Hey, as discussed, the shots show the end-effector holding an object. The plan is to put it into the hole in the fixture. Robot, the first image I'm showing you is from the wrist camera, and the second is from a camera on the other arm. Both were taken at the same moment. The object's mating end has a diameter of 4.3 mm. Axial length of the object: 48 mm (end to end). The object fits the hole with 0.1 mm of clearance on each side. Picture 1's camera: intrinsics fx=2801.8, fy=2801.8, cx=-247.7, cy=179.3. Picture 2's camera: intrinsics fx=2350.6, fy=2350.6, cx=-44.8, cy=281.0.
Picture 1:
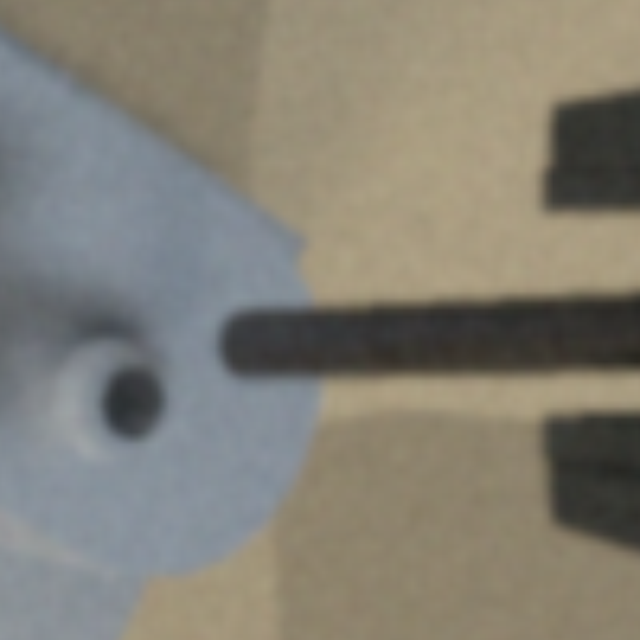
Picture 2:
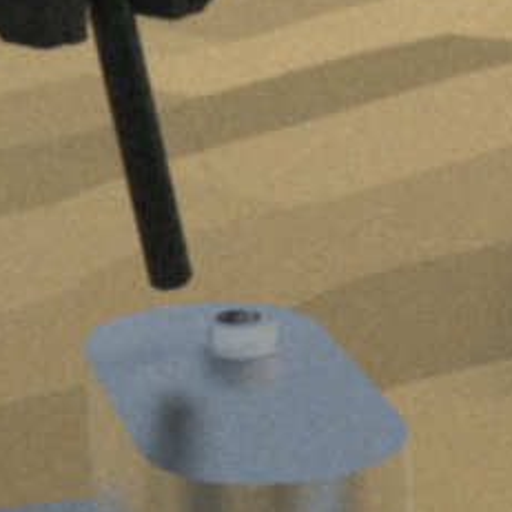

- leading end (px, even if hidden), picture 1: (237, 345)
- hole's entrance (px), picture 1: (133, 402)
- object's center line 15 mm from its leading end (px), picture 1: (429, 338)
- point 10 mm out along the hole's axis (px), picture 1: (230, 415)
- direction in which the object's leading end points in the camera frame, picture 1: [-0.56, 0.07, 0.83]
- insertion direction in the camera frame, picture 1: [-0.42, 0.00, 0.91]
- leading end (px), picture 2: (172, 286)
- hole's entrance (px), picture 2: (237, 317)
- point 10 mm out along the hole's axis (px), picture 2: (232, 218)
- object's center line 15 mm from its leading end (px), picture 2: (139, 138)
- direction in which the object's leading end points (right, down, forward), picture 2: [0.23, 0.95, 0.21]
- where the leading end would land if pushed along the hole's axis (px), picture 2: (174, 314)
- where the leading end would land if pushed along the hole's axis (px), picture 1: (209, 342)
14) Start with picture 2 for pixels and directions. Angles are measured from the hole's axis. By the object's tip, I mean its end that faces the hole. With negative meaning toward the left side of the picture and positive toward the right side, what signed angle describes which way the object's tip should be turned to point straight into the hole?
-9°
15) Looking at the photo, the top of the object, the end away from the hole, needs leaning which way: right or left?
right
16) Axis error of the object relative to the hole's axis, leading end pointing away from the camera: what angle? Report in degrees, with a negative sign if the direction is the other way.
-4
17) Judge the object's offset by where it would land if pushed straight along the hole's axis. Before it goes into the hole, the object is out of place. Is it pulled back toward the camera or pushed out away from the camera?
Pushed out
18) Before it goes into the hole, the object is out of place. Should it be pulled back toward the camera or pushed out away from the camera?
Pulled back
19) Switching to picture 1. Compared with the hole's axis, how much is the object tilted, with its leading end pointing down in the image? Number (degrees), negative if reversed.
5
